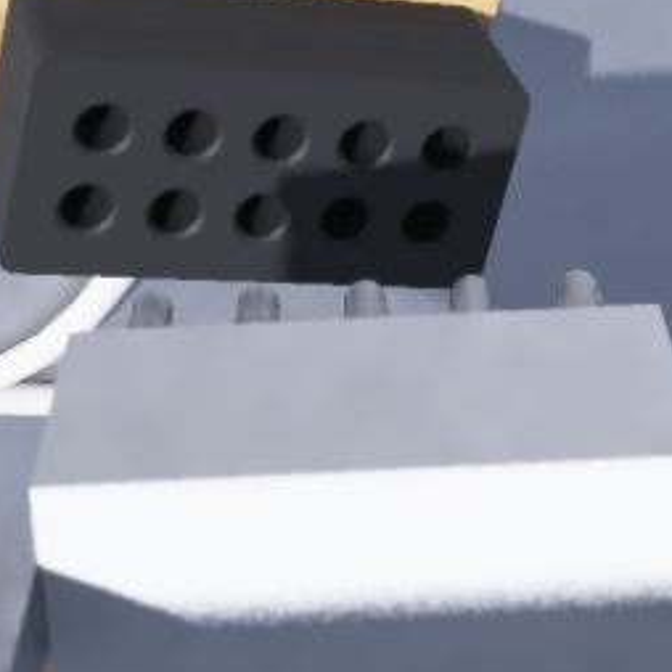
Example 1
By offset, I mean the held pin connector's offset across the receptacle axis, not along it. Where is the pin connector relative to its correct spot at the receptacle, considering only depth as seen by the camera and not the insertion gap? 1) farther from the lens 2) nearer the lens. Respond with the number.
2

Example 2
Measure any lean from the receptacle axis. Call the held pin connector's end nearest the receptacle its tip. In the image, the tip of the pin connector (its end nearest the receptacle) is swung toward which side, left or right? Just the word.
right

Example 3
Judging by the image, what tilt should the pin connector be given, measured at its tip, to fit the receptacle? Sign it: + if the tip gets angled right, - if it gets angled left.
-11°

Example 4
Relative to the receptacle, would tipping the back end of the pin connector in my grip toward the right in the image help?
Yes

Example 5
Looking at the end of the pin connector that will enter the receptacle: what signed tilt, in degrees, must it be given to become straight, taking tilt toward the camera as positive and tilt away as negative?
12°

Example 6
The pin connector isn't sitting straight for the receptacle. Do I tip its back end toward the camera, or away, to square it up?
Away

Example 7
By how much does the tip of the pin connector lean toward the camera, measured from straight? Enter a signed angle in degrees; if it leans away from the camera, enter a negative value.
-12°

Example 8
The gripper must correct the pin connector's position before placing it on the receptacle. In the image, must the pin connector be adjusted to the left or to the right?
To the left

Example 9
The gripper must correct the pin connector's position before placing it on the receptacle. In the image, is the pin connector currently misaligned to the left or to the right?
To the right

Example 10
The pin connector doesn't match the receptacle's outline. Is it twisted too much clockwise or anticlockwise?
anticlockwise

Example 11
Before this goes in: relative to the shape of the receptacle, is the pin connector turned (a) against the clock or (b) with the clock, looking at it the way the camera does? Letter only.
a

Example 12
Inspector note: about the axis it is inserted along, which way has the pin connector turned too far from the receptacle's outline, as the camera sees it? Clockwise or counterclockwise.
counterclockwise
